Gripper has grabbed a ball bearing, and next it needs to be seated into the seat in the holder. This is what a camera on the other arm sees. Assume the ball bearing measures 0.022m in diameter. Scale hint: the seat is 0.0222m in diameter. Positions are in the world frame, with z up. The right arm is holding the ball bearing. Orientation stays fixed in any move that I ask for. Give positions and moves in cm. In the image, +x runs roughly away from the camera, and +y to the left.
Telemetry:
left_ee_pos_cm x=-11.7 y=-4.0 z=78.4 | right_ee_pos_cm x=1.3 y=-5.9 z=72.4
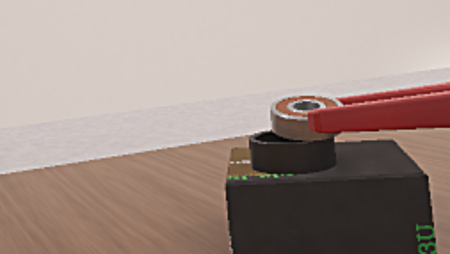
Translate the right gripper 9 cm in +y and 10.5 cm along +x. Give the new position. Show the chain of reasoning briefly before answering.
Now at x=1.3 y=-5.9 z=72.4
Move by x=10.5 y=9.0 z=0.0
x: 1.3 + 10.5 = 11.8
y: -5.9 + 9.0 = 3.1
z: 72.4 + 0.0 = 72.4
Final answer: x=11.8 y=3.1 z=72.4
